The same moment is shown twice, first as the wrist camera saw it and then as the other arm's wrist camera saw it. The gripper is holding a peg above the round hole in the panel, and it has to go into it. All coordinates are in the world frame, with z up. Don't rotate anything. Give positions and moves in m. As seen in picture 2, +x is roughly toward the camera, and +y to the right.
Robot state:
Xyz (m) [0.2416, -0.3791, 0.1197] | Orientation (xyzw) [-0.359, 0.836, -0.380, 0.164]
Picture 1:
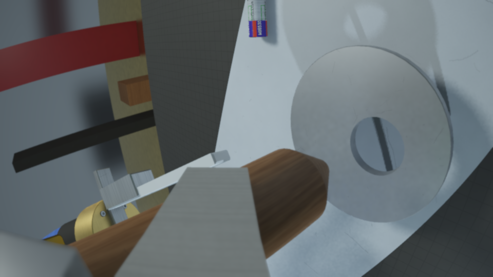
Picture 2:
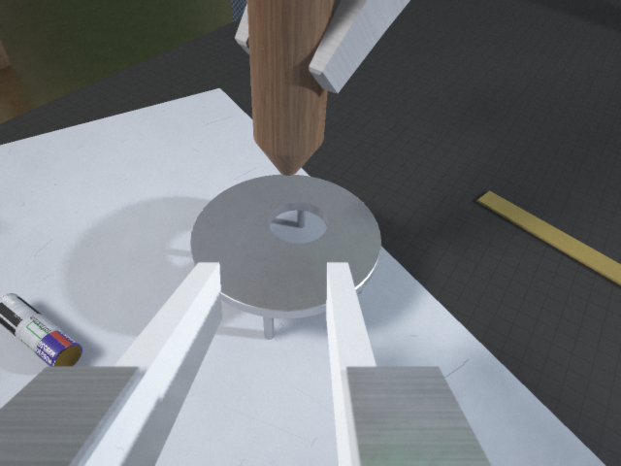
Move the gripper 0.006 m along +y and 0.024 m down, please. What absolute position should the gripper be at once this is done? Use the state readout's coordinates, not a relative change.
[0.2416, -0.3731, 0.0957]

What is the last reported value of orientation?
[-0.359, 0.836, -0.380, 0.164]
